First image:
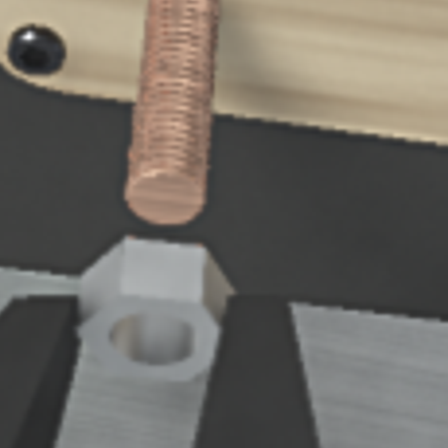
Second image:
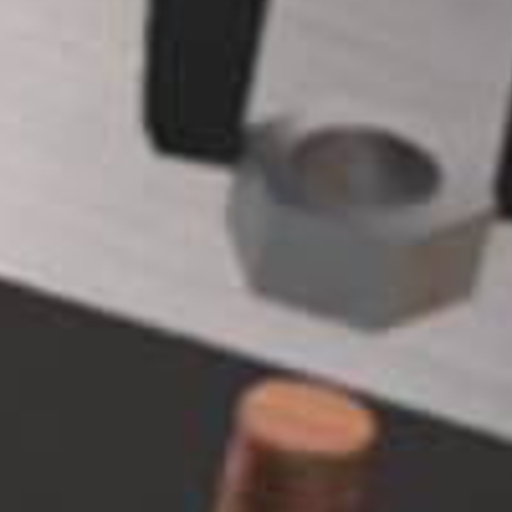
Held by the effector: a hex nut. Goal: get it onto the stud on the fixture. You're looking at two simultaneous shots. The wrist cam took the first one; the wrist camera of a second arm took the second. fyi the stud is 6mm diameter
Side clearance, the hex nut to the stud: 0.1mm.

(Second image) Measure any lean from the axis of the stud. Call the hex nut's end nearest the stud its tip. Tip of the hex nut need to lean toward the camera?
Yes
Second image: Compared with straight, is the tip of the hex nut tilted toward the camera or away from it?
The tip is tilted 3° away from the camera.
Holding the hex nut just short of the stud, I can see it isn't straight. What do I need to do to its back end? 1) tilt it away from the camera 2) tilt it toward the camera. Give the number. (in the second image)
1
